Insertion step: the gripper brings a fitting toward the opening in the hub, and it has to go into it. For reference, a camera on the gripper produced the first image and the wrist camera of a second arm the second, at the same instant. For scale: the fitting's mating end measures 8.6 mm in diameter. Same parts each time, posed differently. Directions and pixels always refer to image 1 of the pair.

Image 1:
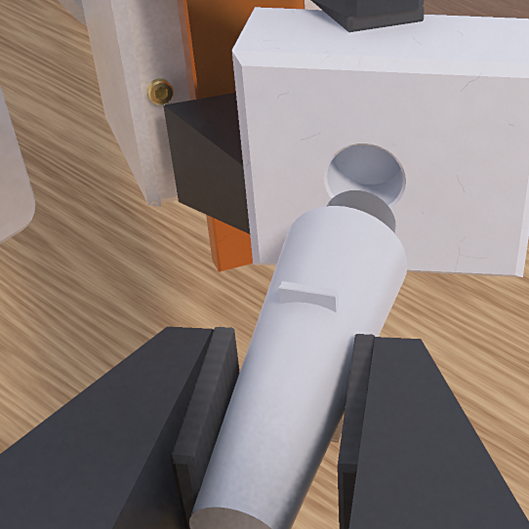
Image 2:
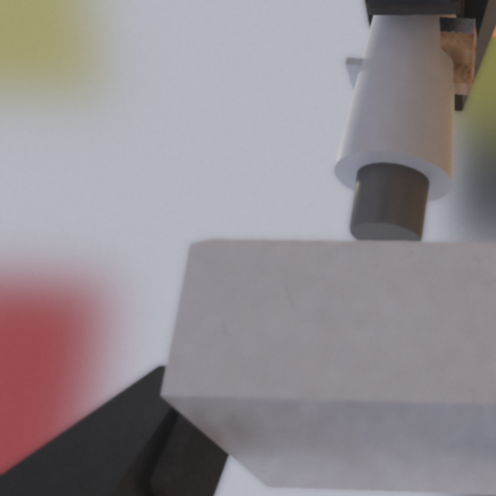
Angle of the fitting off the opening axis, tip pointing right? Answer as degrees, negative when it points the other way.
8
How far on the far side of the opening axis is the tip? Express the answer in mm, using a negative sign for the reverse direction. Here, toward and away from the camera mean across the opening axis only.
0.0
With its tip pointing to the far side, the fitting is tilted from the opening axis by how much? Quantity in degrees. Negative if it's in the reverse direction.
-6
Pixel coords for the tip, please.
(361, 218)
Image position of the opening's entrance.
(364, 180)
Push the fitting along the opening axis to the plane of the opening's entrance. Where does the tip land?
(366, 180)

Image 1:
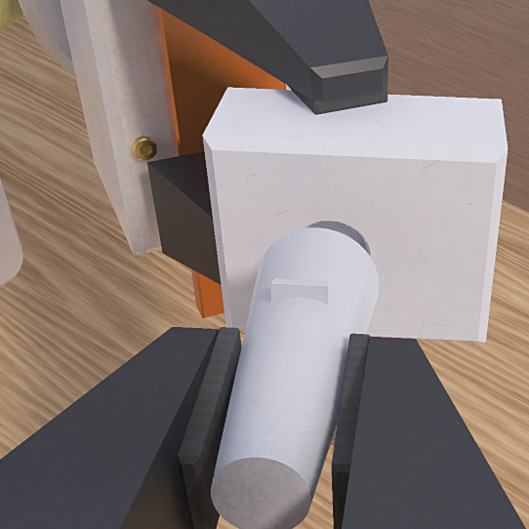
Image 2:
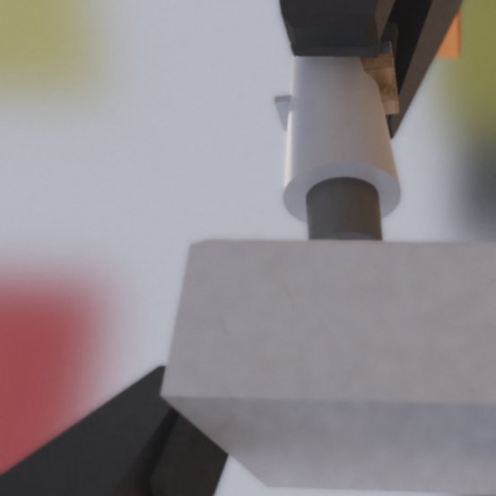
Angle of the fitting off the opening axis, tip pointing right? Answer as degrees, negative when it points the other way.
1
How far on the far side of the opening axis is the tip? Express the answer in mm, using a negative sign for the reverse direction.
-4.2
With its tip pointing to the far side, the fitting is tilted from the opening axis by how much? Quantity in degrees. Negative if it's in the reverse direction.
8
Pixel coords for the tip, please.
(325, 256)
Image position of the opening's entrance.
(331, 254)
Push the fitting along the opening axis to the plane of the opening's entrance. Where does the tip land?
(331, 226)
